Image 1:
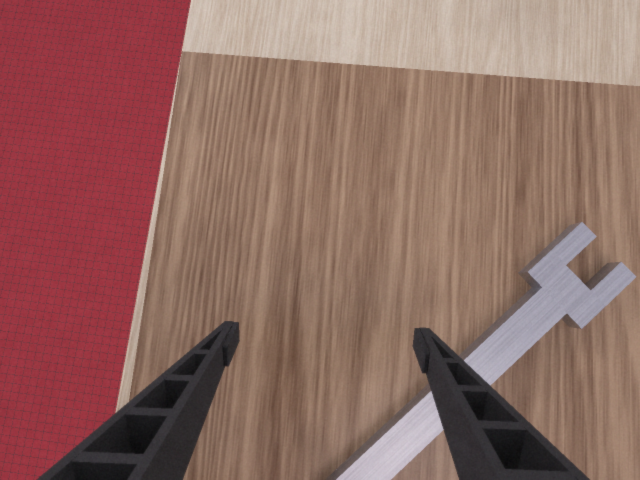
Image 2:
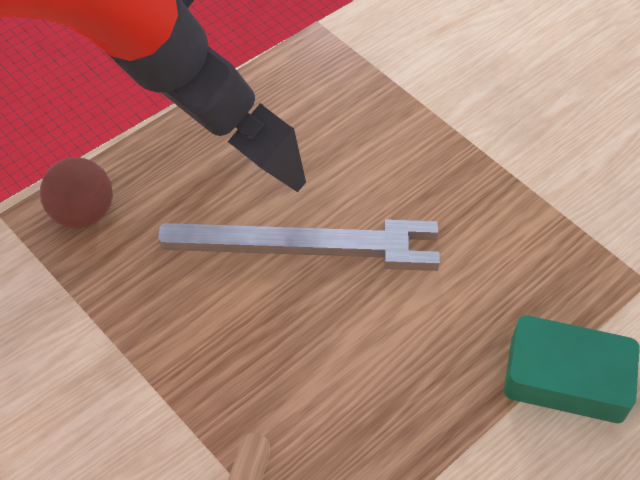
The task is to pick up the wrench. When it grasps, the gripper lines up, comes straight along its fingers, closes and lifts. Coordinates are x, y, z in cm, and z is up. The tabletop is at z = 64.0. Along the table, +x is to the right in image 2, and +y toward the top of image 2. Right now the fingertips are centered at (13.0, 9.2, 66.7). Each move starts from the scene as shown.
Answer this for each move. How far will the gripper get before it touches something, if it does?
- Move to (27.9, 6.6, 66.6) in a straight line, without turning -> All the way
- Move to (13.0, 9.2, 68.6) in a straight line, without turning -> All the way
